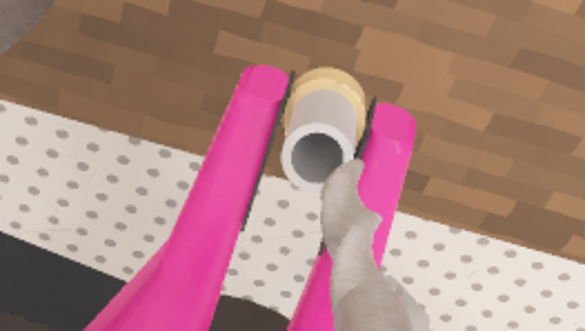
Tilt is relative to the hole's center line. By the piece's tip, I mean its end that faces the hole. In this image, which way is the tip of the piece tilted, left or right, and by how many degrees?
Left, 6 degrees
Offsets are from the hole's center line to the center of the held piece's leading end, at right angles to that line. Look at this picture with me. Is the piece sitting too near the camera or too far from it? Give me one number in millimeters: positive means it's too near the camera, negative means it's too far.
+2 mm
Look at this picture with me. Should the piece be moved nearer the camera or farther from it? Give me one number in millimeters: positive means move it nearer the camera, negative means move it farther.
-2 mm
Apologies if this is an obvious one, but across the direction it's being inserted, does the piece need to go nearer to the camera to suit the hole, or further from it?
further
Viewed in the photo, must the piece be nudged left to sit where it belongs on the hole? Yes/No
Yes
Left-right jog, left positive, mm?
4 mm
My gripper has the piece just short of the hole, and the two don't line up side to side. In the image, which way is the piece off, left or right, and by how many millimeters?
Right, 4 mm
